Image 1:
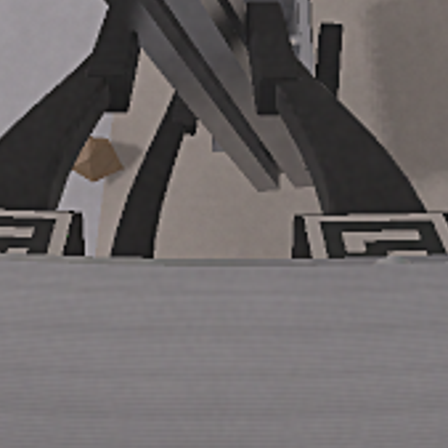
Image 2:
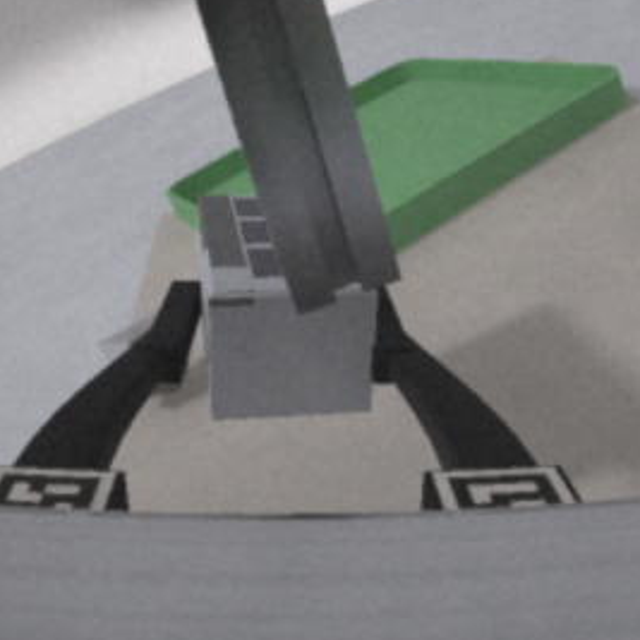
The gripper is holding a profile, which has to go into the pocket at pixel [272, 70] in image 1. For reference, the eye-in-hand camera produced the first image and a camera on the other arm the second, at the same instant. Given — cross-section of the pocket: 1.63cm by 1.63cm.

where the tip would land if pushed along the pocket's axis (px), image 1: (284, 170)
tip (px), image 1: (286, 161)
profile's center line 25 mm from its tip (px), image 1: (261, 123)
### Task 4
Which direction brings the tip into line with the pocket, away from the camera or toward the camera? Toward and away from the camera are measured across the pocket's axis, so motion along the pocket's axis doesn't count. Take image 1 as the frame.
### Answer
away
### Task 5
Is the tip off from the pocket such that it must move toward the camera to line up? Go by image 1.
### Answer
no
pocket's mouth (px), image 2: (294, 261)
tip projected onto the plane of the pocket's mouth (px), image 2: (338, 324)
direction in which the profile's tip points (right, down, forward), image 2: [0.25, 0.89, 0.38]
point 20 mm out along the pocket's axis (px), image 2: (297, 150)
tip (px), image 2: (339, 279)
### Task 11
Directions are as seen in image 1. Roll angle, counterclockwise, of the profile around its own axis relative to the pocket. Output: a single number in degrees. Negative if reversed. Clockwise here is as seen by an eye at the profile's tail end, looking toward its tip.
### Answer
0
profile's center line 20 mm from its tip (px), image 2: (299, 148)
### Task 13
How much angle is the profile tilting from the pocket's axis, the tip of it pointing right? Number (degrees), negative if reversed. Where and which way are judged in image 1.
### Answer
+18
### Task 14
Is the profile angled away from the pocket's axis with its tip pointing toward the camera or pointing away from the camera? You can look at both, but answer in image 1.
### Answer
away
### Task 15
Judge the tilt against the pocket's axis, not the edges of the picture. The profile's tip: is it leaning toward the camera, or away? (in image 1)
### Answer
away
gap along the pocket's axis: 7.0 mm
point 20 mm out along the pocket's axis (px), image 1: (278, 35)
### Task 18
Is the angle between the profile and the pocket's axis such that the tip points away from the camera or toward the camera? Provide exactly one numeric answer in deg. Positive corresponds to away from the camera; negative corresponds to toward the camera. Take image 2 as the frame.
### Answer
+3
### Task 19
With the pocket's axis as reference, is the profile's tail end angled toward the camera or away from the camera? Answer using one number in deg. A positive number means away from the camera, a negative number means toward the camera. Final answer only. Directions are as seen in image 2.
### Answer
-3
